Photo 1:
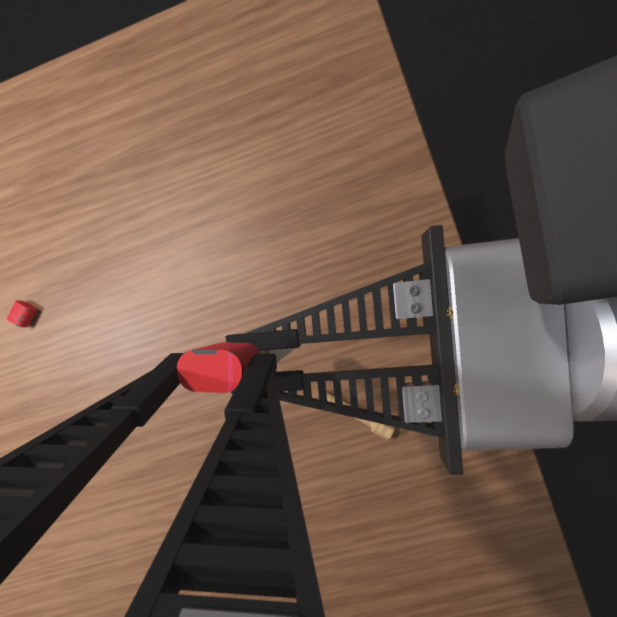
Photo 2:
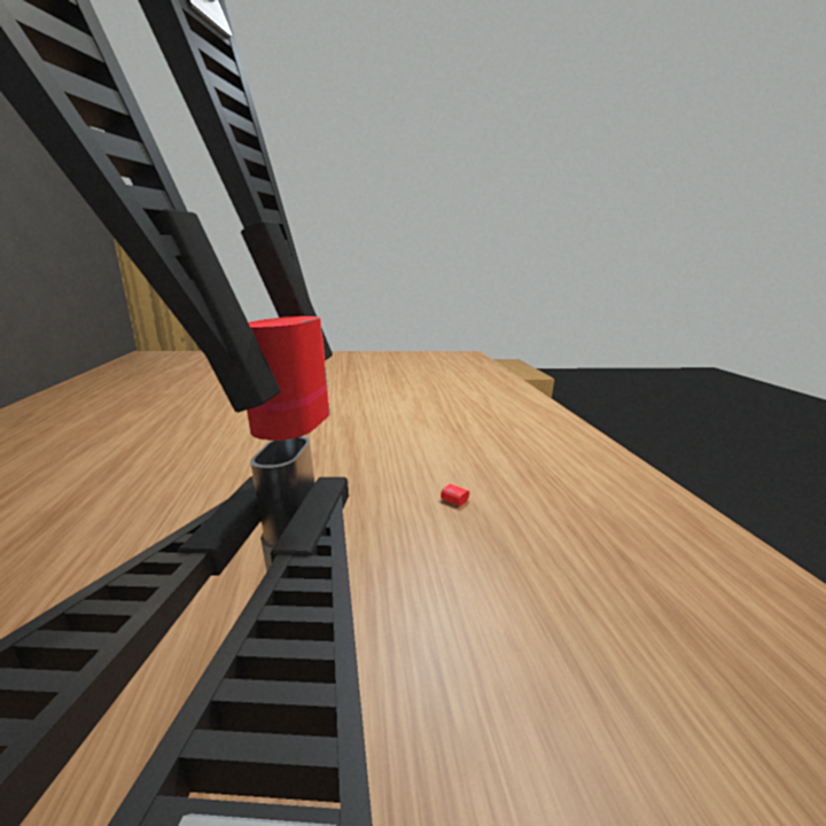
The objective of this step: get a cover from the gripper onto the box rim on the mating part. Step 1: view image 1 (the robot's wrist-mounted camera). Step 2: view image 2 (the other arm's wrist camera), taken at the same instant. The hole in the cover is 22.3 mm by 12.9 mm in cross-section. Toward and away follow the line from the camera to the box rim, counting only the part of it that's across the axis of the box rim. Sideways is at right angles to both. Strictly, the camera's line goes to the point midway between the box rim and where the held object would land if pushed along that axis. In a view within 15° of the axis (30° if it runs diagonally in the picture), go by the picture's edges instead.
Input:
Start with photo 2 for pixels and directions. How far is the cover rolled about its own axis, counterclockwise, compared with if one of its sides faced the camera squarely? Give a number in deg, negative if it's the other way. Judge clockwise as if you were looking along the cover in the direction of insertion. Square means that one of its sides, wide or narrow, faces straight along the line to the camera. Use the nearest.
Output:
-26
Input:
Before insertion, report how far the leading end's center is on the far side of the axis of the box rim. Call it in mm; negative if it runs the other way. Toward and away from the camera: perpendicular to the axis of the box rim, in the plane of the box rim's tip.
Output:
-4.4
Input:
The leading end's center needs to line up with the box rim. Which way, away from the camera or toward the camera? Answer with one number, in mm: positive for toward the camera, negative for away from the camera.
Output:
-4.4
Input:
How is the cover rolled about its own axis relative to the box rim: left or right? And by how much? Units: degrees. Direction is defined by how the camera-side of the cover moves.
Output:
left, 5 degrees
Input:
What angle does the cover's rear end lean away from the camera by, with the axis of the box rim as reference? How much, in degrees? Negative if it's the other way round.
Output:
1
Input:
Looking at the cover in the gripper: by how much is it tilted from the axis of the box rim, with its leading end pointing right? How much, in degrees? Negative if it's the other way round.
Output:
-1
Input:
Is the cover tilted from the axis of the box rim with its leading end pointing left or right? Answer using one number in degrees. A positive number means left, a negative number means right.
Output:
1
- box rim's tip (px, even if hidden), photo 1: [236, 368]
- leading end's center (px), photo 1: [234, 360]
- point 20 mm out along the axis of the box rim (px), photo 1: [220, 377]
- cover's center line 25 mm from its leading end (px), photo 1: [209, 370]
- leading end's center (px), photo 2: [292, 423]
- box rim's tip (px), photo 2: [281, 450]
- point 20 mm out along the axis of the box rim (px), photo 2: [270, 377]
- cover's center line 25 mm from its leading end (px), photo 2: [279, 323]
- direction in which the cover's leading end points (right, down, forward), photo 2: [0.03, 0.94, 0.33]
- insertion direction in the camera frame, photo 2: [0.03, 0.93, 0.35]
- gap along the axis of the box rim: 8.6 mm
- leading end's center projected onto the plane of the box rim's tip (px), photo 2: [296, 454]
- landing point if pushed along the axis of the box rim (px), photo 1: [240, 357]
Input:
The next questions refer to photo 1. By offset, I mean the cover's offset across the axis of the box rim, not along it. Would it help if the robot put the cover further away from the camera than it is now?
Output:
Yes
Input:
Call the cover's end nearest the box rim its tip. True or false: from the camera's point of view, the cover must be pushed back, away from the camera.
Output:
True
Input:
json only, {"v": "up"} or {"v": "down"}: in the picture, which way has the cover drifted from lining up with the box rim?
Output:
{"v": "up"}
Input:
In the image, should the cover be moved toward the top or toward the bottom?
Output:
Bottom
